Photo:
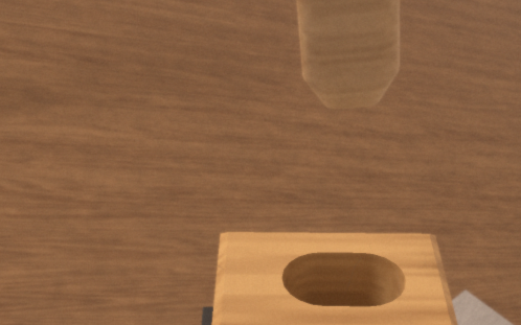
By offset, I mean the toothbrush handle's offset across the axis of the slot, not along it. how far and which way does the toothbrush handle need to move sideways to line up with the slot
0.9 mm right
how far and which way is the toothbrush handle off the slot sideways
0.9 mm left
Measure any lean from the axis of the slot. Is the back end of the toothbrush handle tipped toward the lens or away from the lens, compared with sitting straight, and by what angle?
Toward the lens, 3°
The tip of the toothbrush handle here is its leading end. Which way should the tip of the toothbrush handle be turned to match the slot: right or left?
Left
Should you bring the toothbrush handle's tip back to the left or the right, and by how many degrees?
The left, 6°
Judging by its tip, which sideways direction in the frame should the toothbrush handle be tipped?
Left
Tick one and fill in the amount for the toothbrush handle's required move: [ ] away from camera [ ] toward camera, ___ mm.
Toward camera, 7.0 mm
